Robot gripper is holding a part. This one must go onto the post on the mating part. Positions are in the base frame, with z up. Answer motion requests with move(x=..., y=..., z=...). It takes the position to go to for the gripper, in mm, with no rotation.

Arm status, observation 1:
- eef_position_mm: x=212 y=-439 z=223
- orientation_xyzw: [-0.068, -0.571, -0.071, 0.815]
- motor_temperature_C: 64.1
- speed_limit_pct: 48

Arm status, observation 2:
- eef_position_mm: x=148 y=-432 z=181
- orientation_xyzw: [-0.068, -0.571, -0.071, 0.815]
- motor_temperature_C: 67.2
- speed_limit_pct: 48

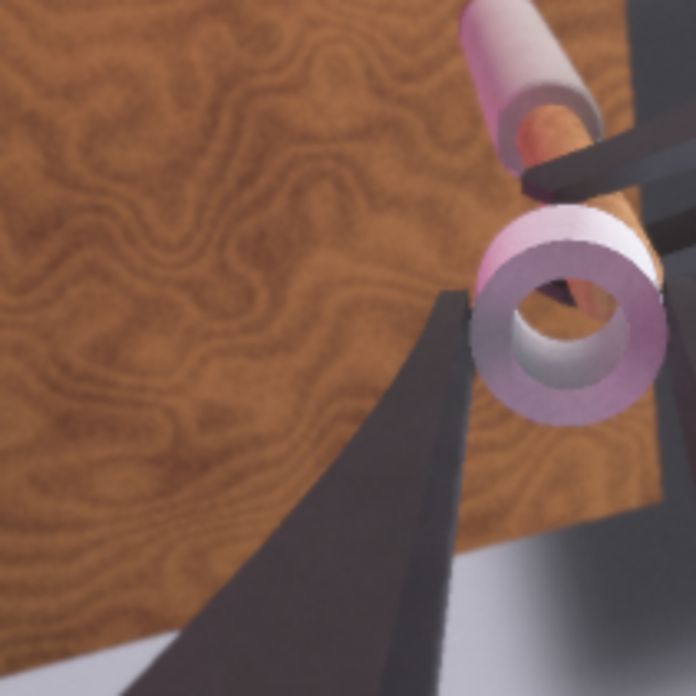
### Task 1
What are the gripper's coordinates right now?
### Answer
x=148 y=-432 z=181
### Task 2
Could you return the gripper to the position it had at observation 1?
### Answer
move(x=212, y=-439, z=223)
